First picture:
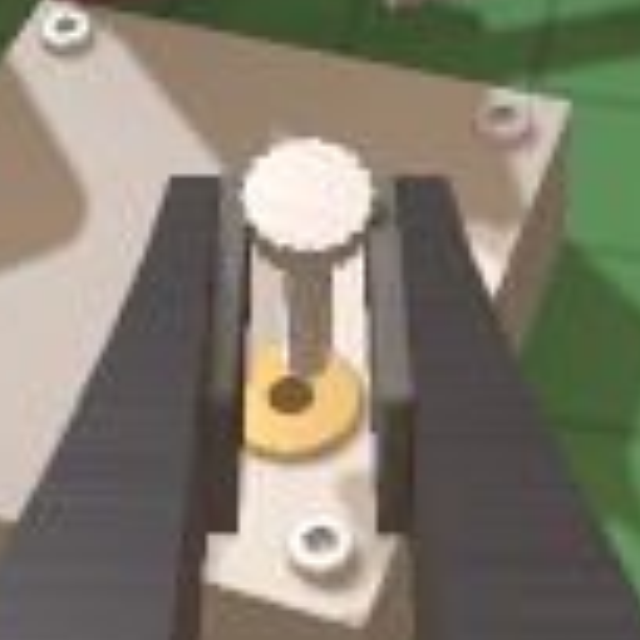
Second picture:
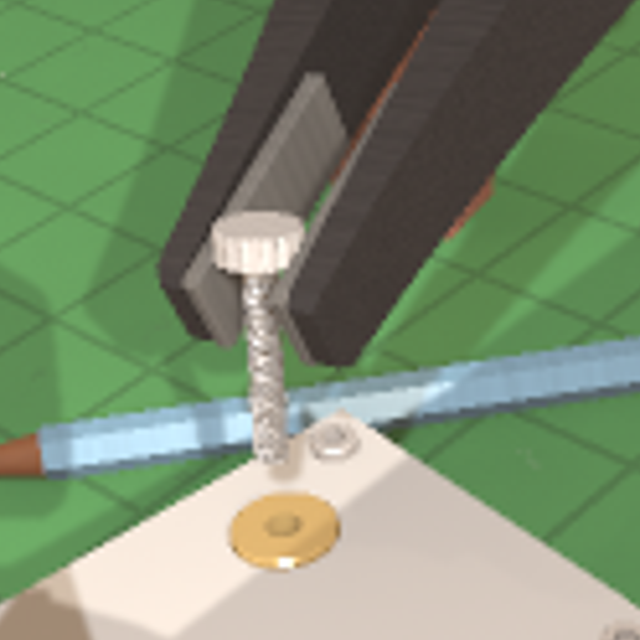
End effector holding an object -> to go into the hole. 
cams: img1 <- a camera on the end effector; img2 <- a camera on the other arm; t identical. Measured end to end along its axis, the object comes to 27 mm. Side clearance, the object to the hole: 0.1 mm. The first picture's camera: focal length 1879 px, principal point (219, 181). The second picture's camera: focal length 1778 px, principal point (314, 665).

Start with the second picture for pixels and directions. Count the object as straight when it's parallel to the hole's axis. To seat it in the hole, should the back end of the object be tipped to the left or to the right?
left

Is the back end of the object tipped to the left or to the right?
right

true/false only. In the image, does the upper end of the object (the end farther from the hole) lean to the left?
false

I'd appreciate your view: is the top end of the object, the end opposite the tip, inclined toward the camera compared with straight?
No

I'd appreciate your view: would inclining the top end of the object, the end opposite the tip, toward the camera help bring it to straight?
Yes

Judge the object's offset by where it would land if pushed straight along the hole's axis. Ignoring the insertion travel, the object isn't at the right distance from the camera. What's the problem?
It's too far from the camera.

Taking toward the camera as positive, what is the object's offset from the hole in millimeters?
-2.9 mm
